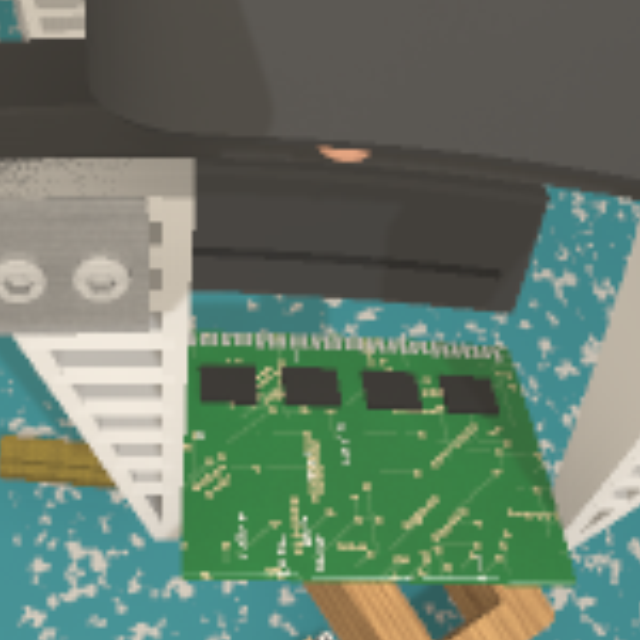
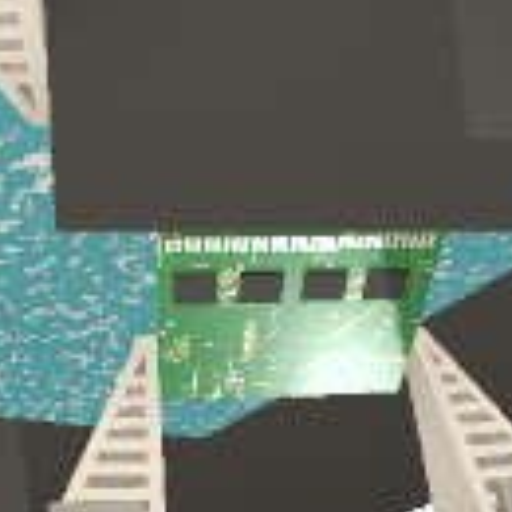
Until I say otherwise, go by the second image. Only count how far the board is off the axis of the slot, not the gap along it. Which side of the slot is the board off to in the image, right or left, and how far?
Left, 2.6 mm
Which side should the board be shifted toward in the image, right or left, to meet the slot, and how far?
Right, 2.6 mm
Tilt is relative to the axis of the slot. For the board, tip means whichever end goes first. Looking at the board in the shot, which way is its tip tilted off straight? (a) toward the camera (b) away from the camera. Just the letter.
a
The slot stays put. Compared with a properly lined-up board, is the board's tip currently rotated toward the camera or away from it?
The tip is rotated 2.6° toward the camera.
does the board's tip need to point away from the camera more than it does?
yes
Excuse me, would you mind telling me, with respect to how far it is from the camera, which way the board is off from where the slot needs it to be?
Too far from the camera
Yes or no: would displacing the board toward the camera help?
Yes
